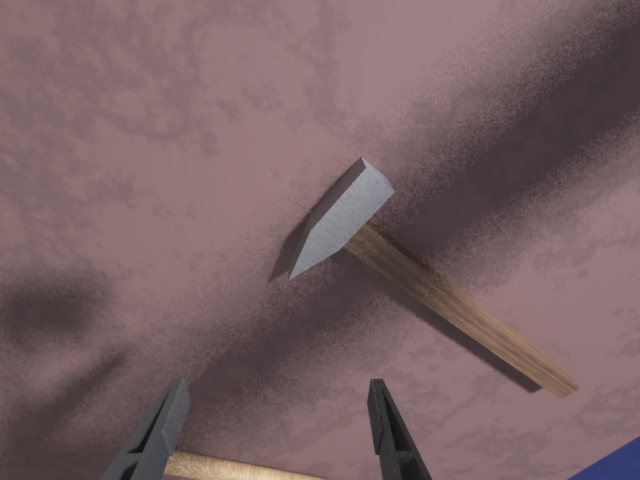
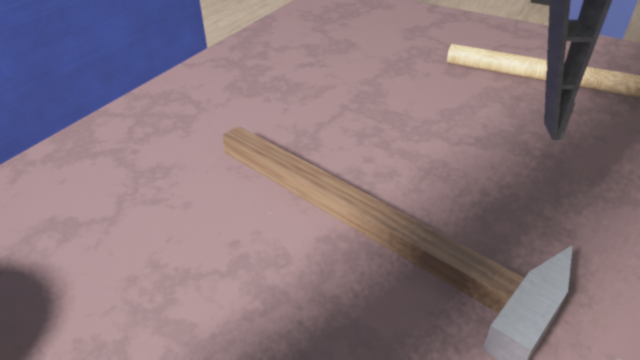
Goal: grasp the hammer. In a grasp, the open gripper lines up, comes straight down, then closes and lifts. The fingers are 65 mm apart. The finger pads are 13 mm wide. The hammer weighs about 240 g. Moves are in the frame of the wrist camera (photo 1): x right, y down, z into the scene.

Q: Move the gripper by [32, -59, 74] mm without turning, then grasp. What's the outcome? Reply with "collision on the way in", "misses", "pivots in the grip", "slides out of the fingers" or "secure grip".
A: secure grip

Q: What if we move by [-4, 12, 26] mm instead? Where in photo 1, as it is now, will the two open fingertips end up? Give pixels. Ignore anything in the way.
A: [203, 390] and [351, 390]

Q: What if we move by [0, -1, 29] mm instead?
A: [213, 359] and [359, 359]

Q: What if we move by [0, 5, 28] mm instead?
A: [212, 374] and [359, 374]

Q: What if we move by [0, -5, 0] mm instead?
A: [187, 377] and [368, 377]

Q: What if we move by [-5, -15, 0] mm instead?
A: [174, 349] and [354, 350]

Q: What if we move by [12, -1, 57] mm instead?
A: [253, 340] and [375, 340]

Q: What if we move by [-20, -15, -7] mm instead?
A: [118, 355] and [311, 355]
